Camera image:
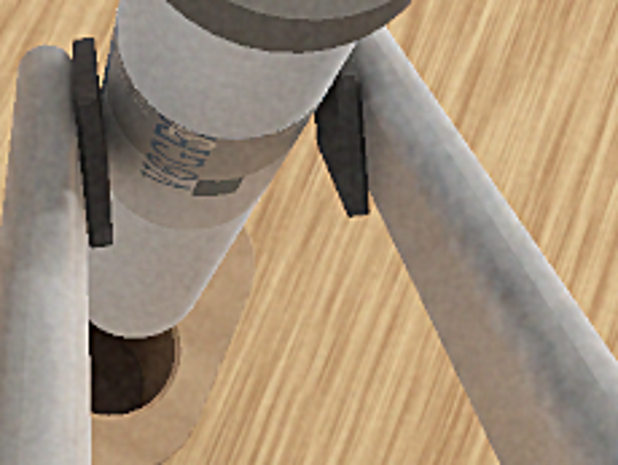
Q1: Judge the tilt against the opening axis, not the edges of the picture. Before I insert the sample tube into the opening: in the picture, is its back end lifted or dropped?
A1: Lifted
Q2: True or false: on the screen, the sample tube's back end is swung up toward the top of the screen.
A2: True
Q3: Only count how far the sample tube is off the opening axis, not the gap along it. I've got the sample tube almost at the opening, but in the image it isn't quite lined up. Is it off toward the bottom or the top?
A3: top
